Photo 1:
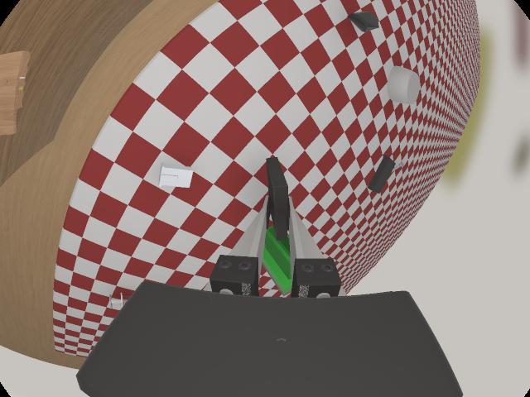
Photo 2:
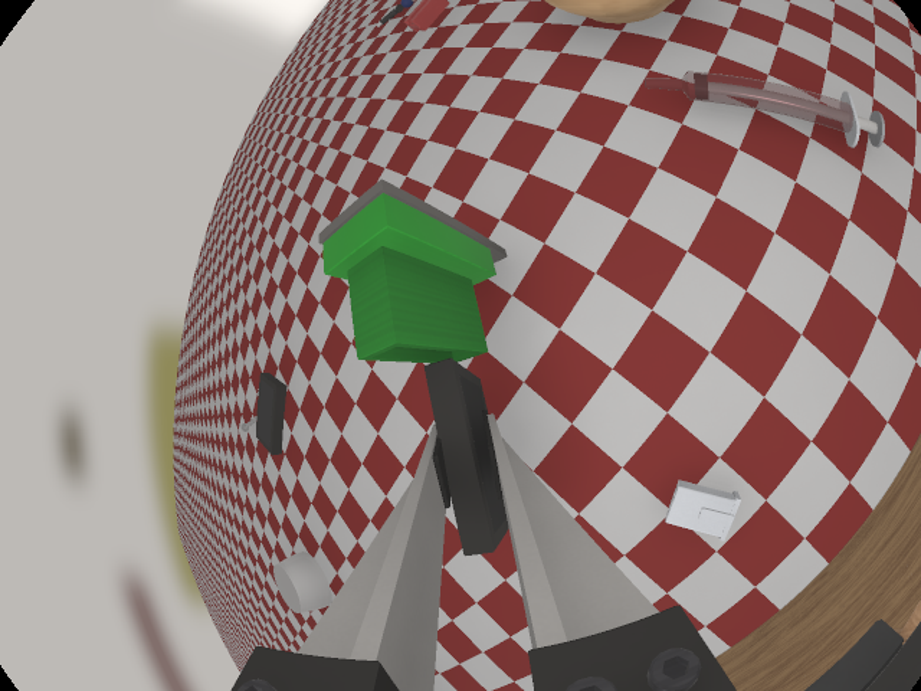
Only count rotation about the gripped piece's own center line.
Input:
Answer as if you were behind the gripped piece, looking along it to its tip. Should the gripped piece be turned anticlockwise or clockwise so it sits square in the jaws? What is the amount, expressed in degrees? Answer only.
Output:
12° clockwise

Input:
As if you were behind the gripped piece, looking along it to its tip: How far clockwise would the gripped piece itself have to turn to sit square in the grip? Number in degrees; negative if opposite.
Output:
12

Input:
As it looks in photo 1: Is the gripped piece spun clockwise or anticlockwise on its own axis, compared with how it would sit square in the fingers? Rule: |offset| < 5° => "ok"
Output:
anticlockwise
